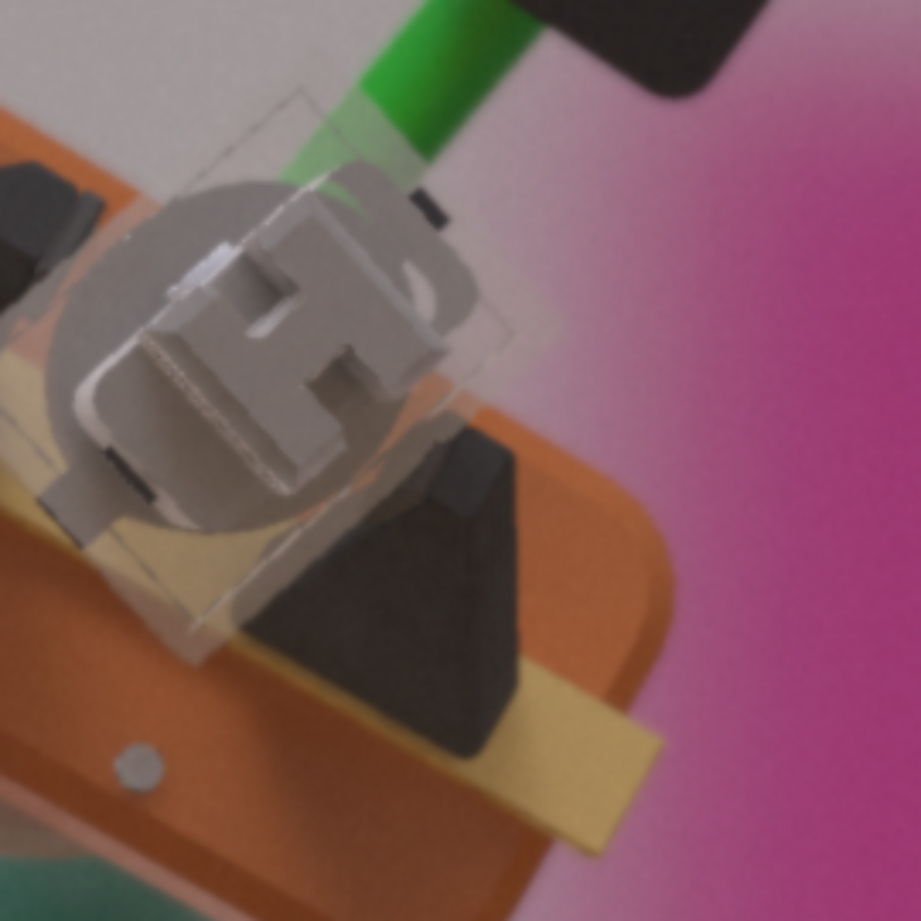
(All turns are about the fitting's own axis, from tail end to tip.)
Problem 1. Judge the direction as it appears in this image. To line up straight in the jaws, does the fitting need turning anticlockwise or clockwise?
anticlockwise
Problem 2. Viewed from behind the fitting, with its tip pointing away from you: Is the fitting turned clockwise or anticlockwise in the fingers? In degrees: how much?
17° anticlockwise
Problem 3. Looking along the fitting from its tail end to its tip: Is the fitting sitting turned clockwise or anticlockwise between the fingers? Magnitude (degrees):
17° anticlockwise
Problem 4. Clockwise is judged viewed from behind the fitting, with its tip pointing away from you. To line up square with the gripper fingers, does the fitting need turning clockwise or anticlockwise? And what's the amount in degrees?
17° clockwise
